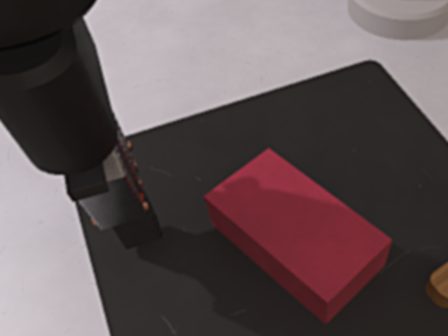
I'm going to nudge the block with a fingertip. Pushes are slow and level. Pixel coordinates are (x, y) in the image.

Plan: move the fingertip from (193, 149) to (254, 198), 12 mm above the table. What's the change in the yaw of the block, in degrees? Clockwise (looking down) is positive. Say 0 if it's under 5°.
0
